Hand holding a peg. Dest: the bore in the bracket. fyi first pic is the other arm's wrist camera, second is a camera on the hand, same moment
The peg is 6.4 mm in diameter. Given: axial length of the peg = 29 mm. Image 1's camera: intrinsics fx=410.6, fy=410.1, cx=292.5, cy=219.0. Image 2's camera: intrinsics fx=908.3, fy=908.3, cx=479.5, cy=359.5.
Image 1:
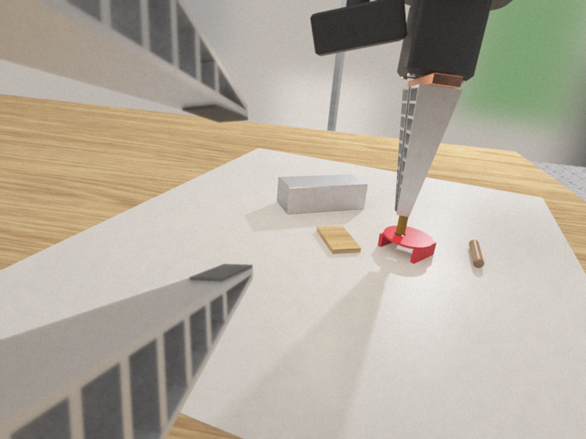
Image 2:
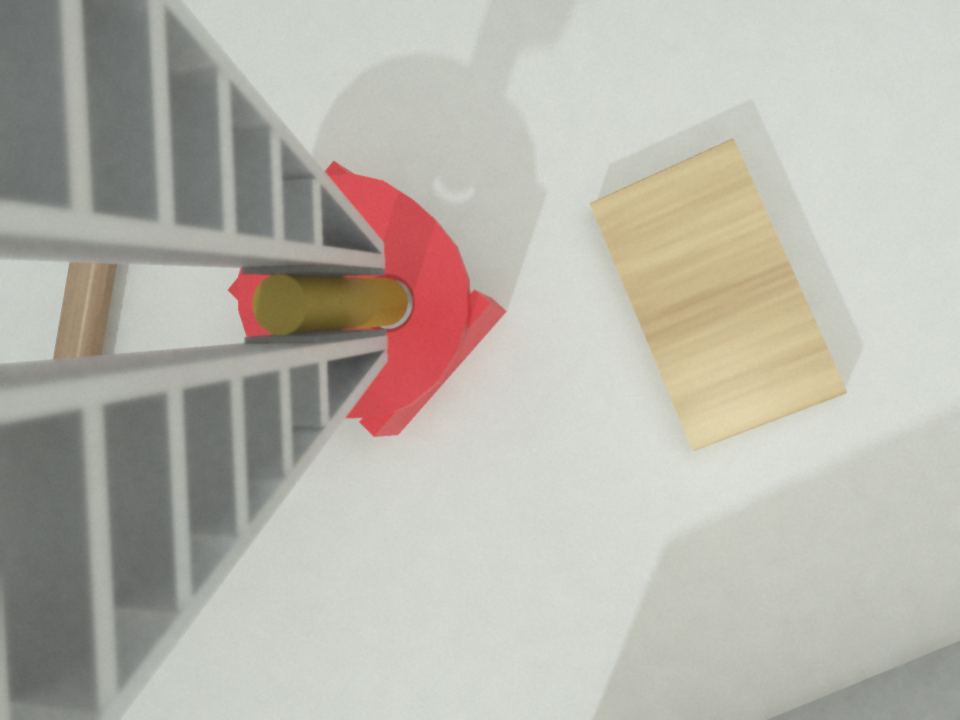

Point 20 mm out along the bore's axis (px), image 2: (324, 283)
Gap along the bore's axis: 0.6 mm

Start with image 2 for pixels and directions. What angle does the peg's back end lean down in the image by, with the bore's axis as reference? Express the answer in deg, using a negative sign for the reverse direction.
7

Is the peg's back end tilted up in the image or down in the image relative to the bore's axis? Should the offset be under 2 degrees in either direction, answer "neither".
Down
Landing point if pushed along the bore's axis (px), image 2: (387, 302)
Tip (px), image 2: (385, 302)
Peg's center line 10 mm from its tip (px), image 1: (403, 219)
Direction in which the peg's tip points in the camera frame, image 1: [-0.13, 0.95, 0.29]
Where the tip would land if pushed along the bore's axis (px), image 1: (399, 233)
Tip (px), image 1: (400, 233)
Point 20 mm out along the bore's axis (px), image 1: (405, 207)
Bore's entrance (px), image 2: (387, 303)
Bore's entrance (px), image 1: (400, 233)
